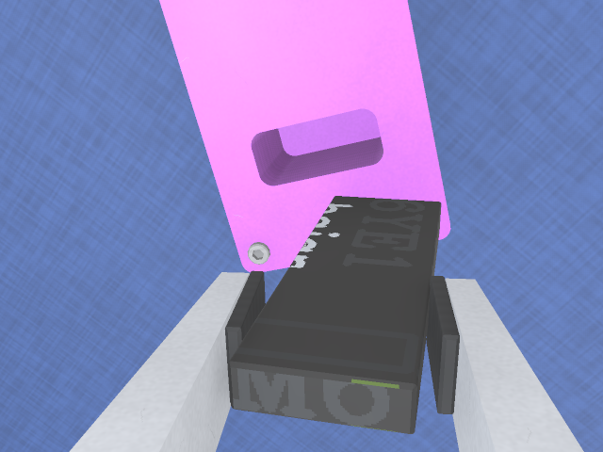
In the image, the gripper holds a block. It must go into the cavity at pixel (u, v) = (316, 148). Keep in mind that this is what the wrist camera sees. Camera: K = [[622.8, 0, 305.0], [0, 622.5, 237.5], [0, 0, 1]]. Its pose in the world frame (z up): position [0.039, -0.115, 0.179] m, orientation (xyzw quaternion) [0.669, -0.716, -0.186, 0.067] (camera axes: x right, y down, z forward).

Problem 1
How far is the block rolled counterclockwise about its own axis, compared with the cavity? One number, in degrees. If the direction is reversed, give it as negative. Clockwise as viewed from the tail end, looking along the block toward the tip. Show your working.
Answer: Across its tip, its midline runs from [336, 210] to [438, 216]
Matched to the cavity, that would run from [338, 221] to [437, 205]
So it's rolled about 14° clockwise
=> -14
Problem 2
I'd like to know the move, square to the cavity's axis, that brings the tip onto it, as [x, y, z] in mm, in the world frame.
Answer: [15.7, 15.7, 0.0]
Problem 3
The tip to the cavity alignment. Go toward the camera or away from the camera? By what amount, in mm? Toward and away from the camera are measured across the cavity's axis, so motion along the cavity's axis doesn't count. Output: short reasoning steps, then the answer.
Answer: Tip at [386, 213], cavity at [316, 148]
Gap along the axis ≈ 3.4 mm
Pushed straight in, it lands at [386, 209]
Its miss has a component of 37.1 px away from the camera
Scale that way ≈ 4.07 px/mm
Offset = 37.1 / 4.07 = 9.1 mm
=> 9.1 mm toward
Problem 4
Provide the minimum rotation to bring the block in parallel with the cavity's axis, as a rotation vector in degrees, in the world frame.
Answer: [5, 0, 0]
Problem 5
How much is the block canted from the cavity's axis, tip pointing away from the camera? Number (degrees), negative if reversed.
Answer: -2
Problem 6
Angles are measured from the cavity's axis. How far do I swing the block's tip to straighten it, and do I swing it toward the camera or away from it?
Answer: 2°, away from the camera
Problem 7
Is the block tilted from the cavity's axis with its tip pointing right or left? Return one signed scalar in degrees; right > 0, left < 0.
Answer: 5
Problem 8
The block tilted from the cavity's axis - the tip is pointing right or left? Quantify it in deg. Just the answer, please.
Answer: 5° right
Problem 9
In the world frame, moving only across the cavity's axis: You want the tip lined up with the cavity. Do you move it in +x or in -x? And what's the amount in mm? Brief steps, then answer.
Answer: Move right ≈ -20.2 mm, along [-0.35, -0.94, 0.00]
Move away from the camera ≈ -9.1 mm, along [-0.94, 0.35, 0.00]
x: -20.2 × -0.35 + -9.1 × -0.94 = 15.6 mm
=> 15.6 mm +x
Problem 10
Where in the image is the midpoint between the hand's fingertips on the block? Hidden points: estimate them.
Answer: [345, 306]
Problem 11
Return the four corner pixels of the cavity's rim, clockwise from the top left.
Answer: [247, 135], [373, 105], [386, 162], [263, 188]
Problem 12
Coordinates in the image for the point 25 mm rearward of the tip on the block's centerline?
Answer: [371, 255]
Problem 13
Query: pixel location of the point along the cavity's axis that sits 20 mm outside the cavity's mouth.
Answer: [303, 170]
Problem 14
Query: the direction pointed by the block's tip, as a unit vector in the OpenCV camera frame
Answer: [0.24, -0.37, 0.90]
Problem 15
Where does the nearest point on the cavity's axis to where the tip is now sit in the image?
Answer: [314, 151]
